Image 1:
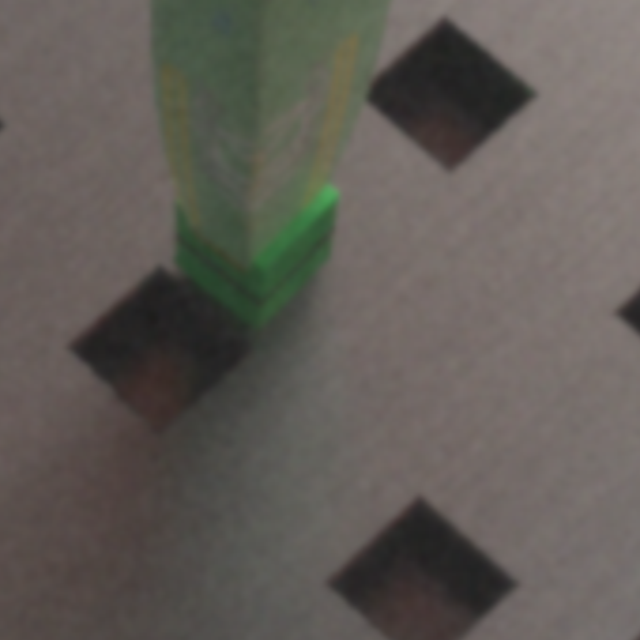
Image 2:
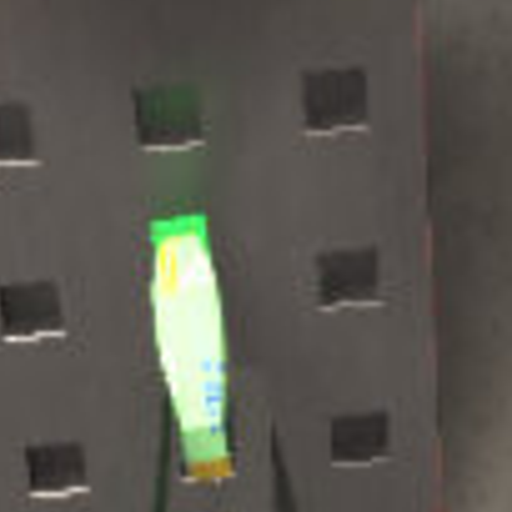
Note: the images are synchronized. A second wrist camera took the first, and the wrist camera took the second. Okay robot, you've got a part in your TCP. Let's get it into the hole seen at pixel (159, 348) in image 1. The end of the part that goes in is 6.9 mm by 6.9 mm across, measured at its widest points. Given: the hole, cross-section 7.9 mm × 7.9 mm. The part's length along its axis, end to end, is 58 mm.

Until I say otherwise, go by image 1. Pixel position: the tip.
(252,262)
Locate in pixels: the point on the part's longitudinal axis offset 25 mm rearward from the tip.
(269,55)
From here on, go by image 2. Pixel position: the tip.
(182,241)
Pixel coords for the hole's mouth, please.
(189,294)
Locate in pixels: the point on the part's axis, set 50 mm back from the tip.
(202,415)
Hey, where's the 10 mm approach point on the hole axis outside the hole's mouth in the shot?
(190,326)
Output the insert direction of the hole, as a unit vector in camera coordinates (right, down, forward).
[-0.04, -0.49, 0.87]
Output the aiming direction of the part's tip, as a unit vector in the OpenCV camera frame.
[-0.08, -0.48, 0.87]
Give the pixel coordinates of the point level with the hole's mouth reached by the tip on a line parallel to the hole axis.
(182,240)
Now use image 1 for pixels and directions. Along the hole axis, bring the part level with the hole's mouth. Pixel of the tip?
(252,264)
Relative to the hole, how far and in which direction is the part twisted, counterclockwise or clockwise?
It's twisted 3.5° counterclockwise.
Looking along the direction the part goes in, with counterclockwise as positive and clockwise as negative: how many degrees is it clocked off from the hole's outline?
3.5°
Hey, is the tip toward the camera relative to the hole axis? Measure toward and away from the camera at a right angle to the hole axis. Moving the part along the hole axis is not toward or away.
no
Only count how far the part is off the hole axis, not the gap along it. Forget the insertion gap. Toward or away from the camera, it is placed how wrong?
Too far away from the camera
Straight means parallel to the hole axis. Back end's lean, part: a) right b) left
a
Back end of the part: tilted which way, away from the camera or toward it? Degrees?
Toward the camera, 1.6°
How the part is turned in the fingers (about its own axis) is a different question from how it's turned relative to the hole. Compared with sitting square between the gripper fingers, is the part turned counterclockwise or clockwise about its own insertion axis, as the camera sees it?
Counterclockwise
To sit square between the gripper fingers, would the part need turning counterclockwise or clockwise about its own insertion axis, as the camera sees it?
Clockwise
